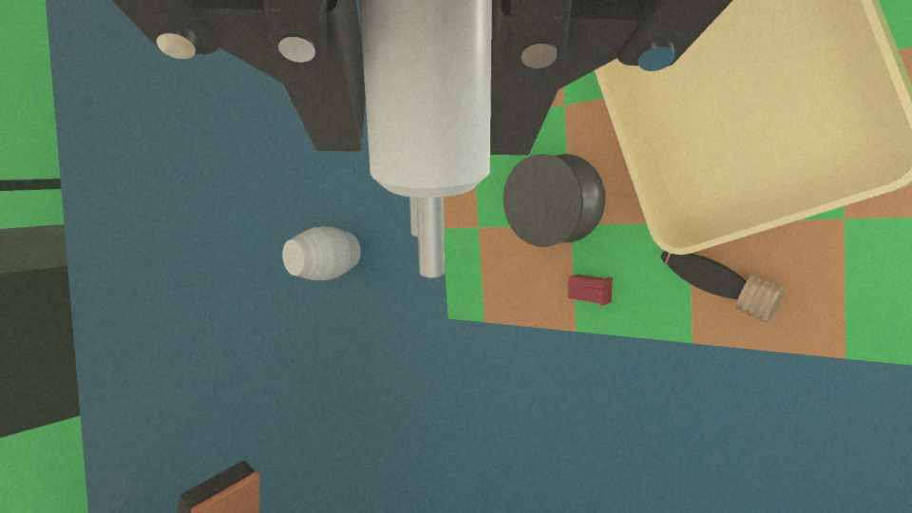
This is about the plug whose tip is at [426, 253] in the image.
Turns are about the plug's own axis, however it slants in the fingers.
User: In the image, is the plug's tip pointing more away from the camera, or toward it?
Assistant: Away

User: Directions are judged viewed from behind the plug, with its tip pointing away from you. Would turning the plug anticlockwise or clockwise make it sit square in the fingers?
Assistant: Clockwise

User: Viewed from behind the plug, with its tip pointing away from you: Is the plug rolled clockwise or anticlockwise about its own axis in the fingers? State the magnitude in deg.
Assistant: 7° anticlockwise

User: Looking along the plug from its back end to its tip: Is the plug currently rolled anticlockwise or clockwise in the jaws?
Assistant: Anticlockwise

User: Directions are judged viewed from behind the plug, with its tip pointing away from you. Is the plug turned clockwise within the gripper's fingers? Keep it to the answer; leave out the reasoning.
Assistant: No
